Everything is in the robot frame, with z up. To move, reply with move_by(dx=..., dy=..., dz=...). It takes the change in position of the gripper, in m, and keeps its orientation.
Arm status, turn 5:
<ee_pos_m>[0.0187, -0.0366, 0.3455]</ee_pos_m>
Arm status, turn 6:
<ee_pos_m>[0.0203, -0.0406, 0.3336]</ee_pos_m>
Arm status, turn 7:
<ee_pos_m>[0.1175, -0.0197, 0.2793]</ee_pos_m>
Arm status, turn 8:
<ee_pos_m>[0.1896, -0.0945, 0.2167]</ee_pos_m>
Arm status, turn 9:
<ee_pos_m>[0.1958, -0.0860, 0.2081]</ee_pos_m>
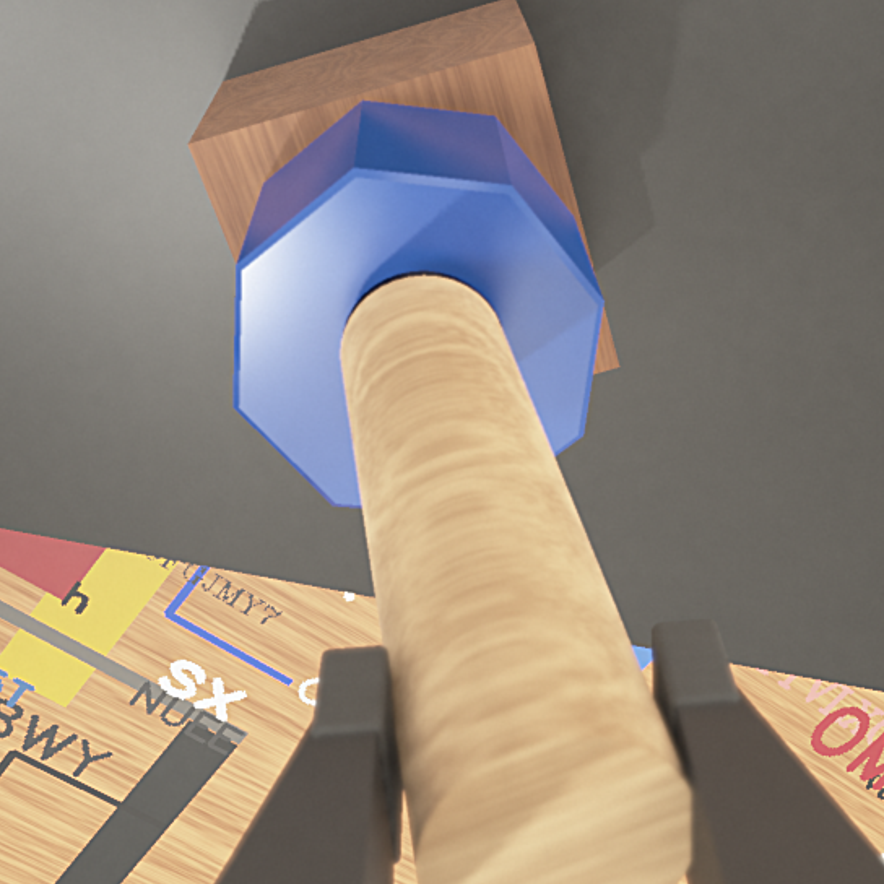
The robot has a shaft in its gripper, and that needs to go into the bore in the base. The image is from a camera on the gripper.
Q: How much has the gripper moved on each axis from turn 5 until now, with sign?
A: [0.1771, -0.0494, -0.1374]
